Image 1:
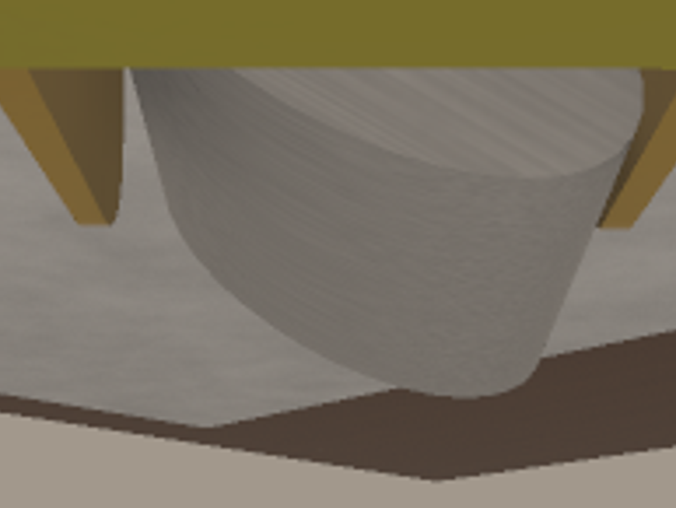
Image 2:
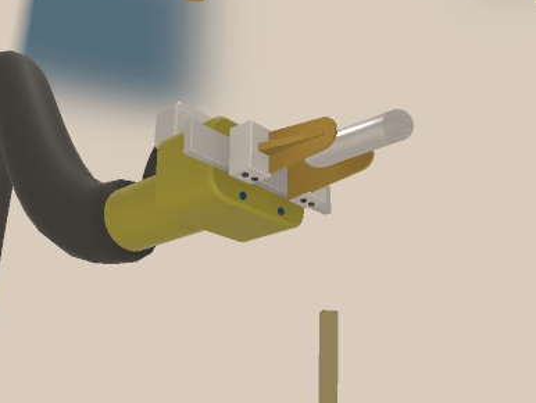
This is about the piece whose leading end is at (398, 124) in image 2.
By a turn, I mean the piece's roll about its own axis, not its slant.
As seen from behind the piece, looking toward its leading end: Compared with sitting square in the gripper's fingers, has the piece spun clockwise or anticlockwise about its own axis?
clockwise
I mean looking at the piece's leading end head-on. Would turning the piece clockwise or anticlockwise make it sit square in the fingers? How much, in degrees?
29.4° clockwise
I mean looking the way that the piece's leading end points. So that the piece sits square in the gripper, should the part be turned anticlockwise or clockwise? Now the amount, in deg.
29.4° anticlockwise
